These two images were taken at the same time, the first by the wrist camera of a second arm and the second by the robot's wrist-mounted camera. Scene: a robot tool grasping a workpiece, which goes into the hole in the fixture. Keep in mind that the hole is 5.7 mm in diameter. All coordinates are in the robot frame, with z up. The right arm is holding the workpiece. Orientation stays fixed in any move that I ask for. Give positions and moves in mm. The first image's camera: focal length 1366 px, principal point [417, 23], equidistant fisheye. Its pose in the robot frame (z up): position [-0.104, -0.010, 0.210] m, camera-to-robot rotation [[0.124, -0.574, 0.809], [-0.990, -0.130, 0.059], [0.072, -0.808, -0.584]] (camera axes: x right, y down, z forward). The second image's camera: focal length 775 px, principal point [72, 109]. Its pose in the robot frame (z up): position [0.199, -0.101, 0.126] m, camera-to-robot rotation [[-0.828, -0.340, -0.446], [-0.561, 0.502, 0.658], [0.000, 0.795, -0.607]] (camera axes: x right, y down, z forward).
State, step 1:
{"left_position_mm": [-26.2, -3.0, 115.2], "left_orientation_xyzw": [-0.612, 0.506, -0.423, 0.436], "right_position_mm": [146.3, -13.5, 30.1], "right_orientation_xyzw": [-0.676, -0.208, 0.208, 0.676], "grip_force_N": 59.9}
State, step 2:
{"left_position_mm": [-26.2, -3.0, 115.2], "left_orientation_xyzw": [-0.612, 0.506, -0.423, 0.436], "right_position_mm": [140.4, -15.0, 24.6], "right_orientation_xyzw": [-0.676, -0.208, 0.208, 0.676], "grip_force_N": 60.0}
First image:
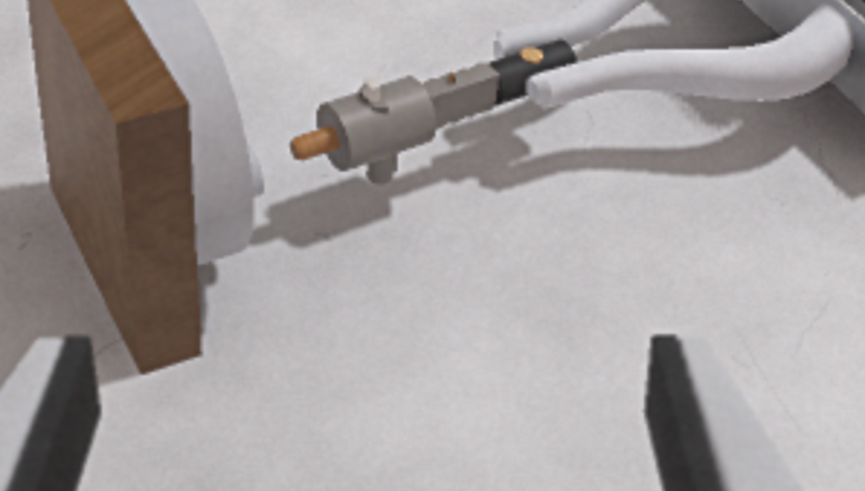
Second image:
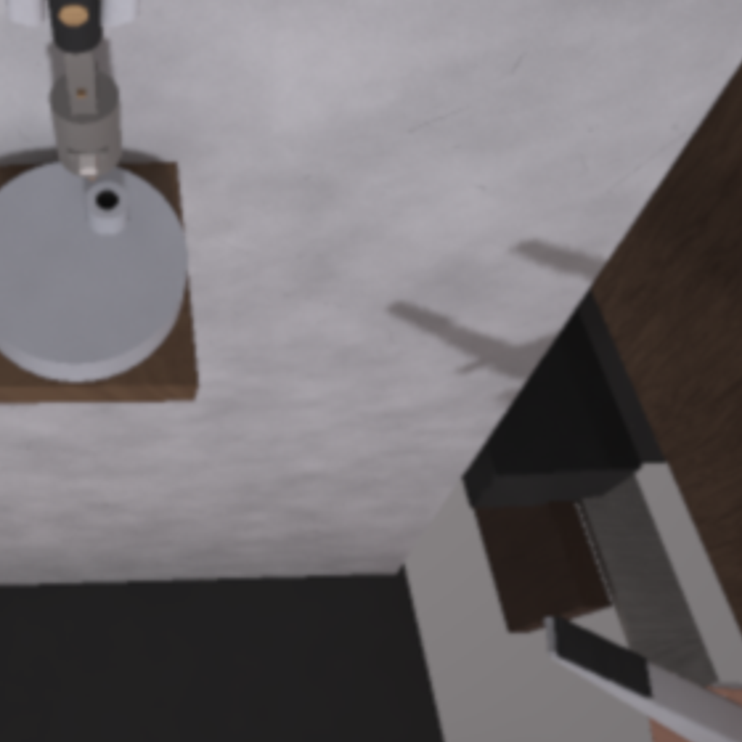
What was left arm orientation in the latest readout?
[-0.612, 0.506, -0.423, 0.436]
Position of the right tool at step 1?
[146.3, -13.5, 30.1]
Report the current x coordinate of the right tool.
140.4 mm
